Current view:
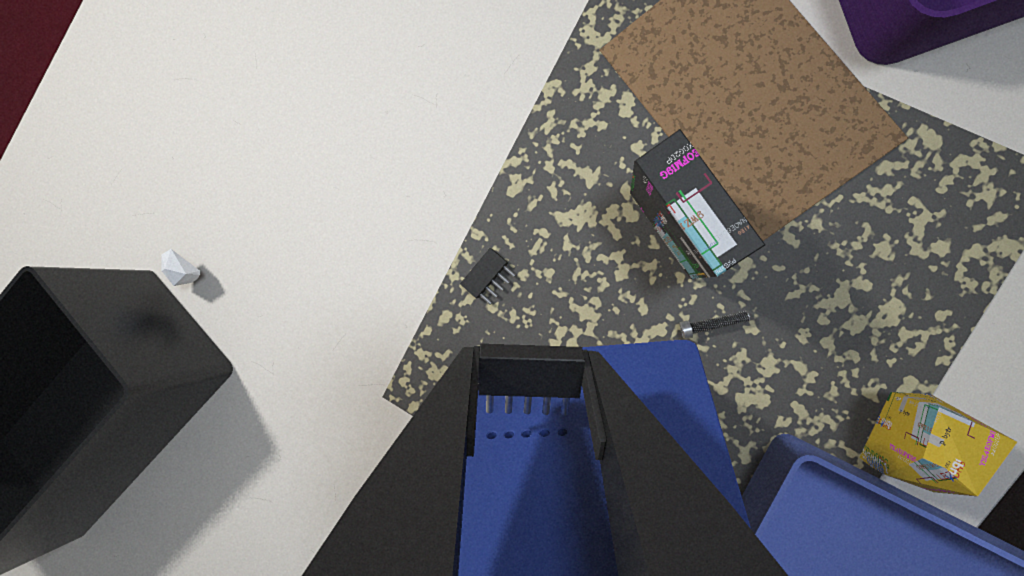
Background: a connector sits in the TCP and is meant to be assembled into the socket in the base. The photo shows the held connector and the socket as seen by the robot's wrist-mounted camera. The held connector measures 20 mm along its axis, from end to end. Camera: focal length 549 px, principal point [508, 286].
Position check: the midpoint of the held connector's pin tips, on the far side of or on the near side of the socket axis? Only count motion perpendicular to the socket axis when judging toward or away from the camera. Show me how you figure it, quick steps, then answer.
Leading end at [527, 411], socket at [526, 433]
Gap along the axis ≈ 9.6 mm
Pushed straight in, it lands at [532, 437]
Its miss has a component of 5.5 px to the near side
Scale that way ≈ 2.56 px/mm
Offset = 5.5 / 2.56 = 2.1 mm
Final answer: Near side
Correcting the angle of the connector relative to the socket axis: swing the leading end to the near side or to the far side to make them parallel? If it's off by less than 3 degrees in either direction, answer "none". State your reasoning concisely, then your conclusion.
If it were straight, the connector would be seen about 48° from end-on
It's seen about 47° from end-on
Its rear end leans 48 - 47 = 1° to the near side, so its leading end points to the far side
Final answer: none
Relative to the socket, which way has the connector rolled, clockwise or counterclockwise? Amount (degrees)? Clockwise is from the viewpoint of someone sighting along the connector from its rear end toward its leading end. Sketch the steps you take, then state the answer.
Across its leading end, its midline runs from [486, 410] to [567, 413]
Matched to the socket, that would run from [486, 407] to [568, 416]
So it's rolled about 7° counterclockwise
Final answer: Counterclockwise, 7 degrees
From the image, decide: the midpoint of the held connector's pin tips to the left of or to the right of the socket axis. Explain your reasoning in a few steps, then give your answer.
Leading end at [527, 411], socket at [526, 433]
Gap along the axis ≈ 9.6 mm
Pushed straight in, it lands at [532, 437]
Its miss has a component of 5.0 px right
Scale that way ≈ 3.55 px/mm
Offset = 5.0 / 3.55 = 1.4 mm
Final answer: Right
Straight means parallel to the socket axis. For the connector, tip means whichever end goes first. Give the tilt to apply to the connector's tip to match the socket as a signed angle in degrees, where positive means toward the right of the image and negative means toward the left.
+13°
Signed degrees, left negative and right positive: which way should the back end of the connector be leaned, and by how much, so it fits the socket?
-13°
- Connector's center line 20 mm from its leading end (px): [531, 352]
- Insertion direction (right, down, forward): [0.18, 0.86, 0.48]
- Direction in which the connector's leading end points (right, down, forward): [-0.04, 0.87, 0.50]
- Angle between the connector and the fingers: 90 degrees
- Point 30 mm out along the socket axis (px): [507, 348]
